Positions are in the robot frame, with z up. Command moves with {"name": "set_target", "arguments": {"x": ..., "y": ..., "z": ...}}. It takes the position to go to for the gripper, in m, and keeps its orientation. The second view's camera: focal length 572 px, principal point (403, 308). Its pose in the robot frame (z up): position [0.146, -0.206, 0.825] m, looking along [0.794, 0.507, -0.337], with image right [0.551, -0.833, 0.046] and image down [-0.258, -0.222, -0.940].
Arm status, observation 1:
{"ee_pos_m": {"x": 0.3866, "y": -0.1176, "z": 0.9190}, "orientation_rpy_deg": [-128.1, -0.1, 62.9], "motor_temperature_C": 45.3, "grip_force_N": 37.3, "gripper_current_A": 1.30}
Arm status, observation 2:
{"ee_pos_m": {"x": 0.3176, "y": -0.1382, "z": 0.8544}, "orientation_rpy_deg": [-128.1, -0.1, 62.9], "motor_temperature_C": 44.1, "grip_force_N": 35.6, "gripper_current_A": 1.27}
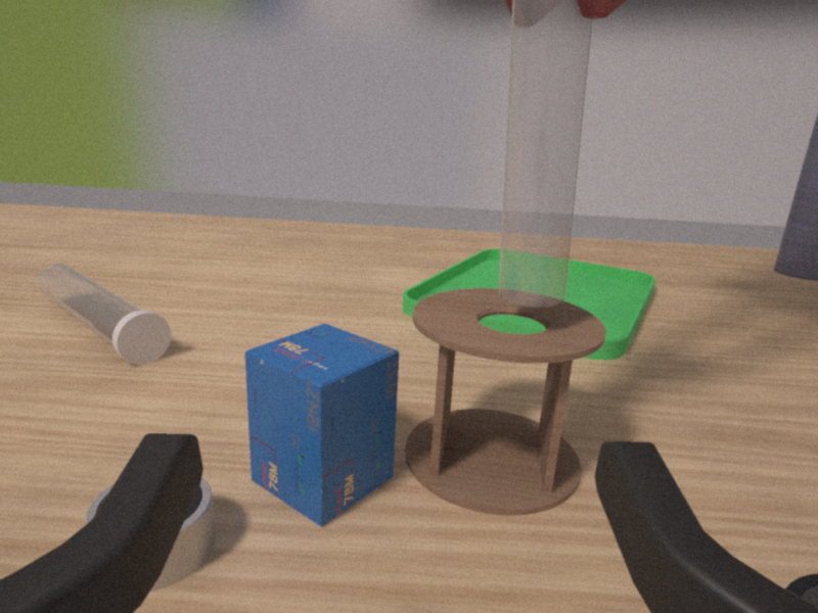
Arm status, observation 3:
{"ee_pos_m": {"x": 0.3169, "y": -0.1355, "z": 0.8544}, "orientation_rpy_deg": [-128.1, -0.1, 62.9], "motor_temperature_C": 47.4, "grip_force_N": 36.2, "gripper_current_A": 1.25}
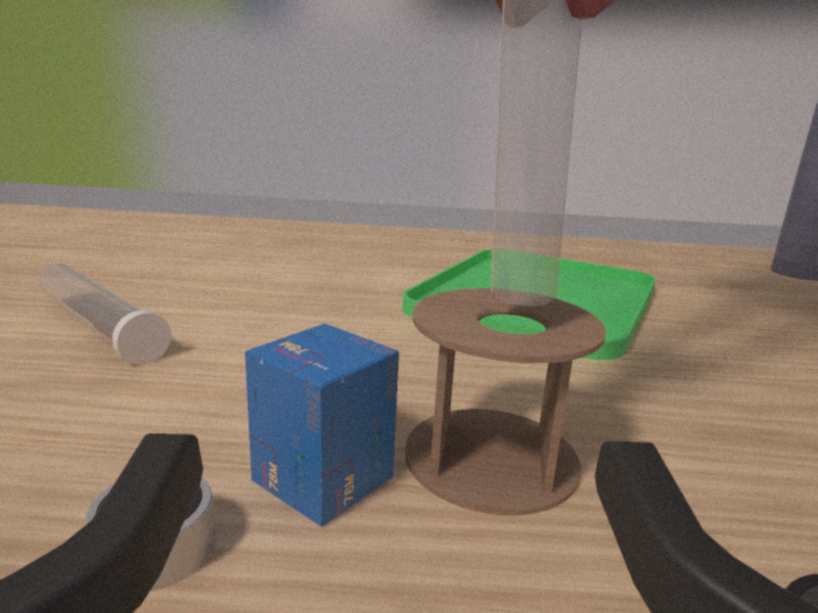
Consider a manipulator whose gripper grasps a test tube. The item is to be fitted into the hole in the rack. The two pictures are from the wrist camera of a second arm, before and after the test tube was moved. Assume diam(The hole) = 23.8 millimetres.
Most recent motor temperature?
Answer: 47.4 C
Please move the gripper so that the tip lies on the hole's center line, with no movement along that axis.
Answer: {"name": "set_target", "arguments": {"x": 0.3173, "y": -0.1325, "z": 0.8544}}
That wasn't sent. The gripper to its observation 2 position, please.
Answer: {"name": "set_target", "arguments": {"x": 0.3176, "y": -0.1382, "z": 0.8544}}
